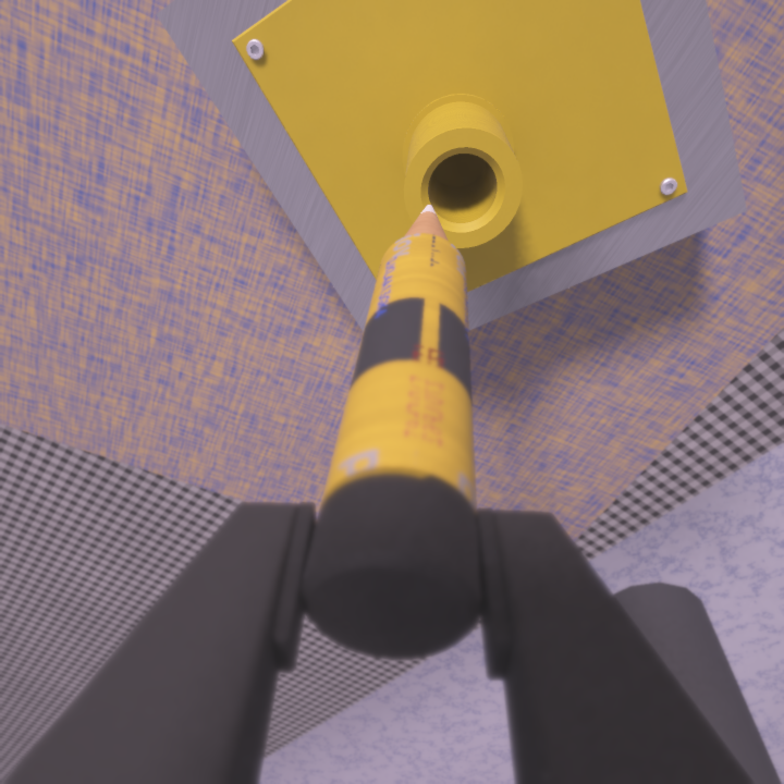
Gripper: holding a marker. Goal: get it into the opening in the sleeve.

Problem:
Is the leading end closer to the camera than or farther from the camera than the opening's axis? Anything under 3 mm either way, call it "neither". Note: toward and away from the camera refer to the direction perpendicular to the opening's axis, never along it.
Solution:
neither

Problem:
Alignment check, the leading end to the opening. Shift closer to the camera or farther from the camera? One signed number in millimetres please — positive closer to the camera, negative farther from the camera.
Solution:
-1.4

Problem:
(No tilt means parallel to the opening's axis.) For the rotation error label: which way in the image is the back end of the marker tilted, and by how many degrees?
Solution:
Left, 2°

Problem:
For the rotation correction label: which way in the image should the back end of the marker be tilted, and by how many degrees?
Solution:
Right, 2°

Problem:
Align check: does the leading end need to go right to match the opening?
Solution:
yes

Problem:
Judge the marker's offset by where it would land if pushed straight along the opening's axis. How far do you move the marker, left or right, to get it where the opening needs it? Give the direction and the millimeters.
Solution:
9.0 mm right

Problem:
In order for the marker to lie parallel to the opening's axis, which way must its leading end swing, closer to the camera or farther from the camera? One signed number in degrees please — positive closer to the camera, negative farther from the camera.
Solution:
-1

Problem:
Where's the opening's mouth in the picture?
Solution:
[462, 191]

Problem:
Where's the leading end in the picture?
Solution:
[429, 208]

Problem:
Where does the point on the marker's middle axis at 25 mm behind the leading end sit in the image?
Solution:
[425, 247]

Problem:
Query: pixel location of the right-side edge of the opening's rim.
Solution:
[497, 187]

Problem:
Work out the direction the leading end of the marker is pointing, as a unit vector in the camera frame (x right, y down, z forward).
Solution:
[0.09, -0.60, 0.80]

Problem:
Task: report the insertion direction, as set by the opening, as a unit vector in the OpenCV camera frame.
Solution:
[0.06, -0.59, 0.81]

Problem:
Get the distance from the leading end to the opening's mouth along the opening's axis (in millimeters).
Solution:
15.0

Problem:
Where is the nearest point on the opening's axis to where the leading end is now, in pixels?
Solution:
[465, 209]

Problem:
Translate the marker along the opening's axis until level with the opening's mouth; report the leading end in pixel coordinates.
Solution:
[429, 190]

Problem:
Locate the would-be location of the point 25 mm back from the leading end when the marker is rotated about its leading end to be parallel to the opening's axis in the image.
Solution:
[428, 245]
